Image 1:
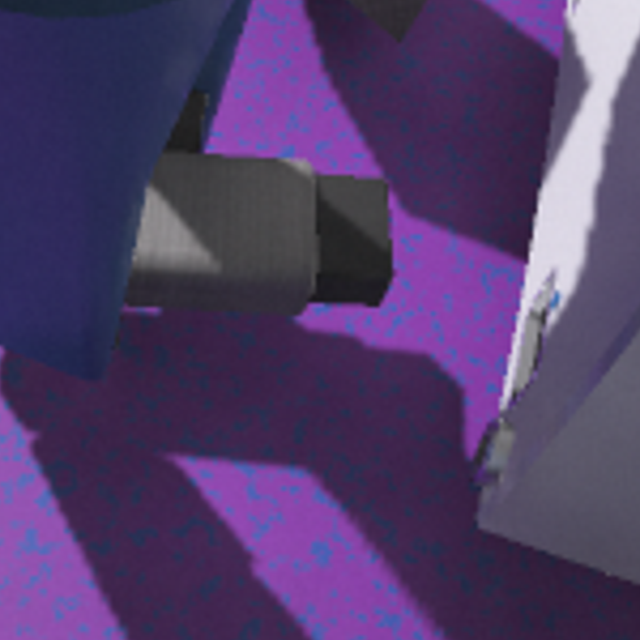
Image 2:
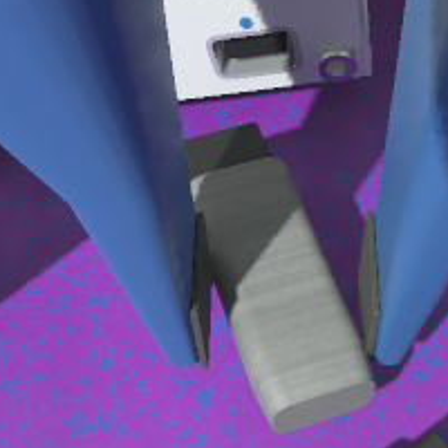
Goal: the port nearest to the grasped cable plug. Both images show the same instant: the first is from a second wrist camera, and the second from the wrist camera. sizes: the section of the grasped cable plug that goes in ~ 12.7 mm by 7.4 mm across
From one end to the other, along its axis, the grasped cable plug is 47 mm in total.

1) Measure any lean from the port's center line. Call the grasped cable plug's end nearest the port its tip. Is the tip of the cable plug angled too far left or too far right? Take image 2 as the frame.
Too far left
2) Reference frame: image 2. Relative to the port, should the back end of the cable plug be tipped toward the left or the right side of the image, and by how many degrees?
Toward the left side, 19 degrees
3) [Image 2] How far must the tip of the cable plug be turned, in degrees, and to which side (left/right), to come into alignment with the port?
19 degrees, right
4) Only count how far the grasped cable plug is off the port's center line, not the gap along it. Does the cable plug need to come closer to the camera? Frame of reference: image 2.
Yes.
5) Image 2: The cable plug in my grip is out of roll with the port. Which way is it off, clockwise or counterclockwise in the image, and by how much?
Clockwise, by 10°.
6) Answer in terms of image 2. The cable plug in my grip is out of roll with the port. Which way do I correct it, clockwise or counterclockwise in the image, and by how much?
Counterclockwise, by 10°.
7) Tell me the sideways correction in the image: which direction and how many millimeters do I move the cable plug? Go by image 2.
Right, 5.3 mm
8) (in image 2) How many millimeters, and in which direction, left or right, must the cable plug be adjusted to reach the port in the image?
5.3 mm, right
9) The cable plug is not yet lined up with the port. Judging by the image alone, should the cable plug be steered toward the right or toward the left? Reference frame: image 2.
Toward the right
